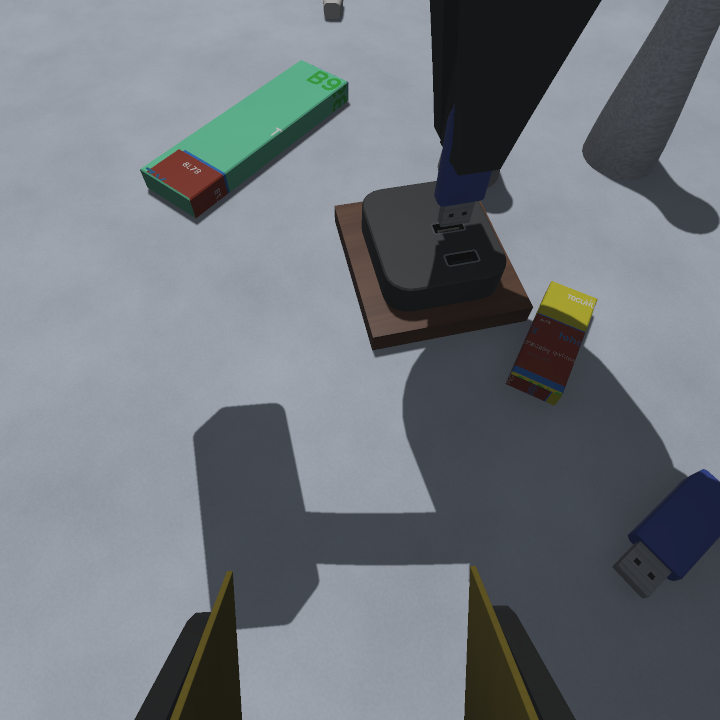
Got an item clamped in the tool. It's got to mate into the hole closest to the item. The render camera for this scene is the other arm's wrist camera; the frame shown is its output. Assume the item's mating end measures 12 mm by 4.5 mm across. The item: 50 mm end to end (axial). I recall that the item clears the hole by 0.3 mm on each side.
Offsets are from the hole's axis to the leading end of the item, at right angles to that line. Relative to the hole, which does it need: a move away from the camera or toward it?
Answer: away

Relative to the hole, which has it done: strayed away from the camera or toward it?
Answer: toward

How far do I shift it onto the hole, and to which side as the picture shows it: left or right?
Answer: 1.5 mm to the left

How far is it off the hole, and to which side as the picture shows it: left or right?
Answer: 1.5 mm to the right
